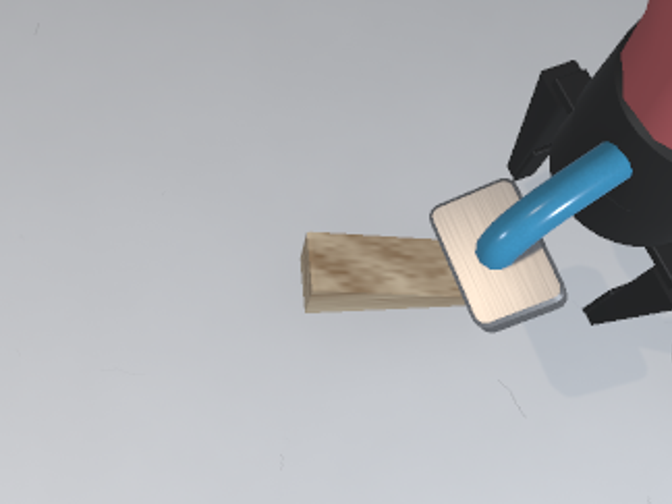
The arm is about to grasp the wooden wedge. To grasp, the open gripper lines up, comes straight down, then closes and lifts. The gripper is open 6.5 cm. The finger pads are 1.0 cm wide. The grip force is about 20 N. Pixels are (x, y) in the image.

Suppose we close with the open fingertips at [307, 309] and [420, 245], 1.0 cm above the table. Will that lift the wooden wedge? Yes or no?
No
